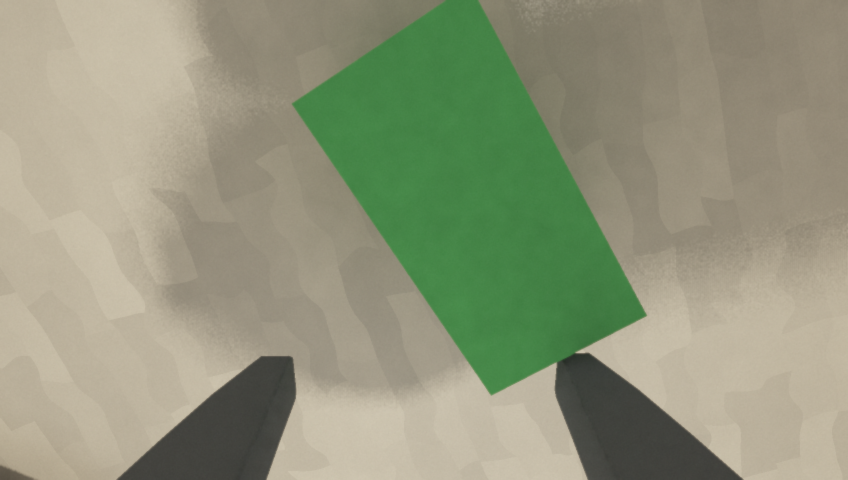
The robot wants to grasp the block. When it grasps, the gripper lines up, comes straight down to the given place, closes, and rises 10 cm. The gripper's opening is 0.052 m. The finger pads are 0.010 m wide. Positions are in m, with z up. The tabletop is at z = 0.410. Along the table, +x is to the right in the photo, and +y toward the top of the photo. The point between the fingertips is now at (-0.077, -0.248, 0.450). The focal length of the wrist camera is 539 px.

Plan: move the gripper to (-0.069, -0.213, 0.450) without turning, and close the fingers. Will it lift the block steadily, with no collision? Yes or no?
Yes

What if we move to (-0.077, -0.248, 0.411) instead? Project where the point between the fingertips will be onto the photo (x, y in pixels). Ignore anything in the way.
(424, 290)

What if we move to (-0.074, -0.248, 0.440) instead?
(439, 346)

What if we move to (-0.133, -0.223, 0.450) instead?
(126, 259)

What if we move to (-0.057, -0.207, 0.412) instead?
(507, 136)

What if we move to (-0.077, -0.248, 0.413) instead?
(424, 292)

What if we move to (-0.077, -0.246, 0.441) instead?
(425, 342)
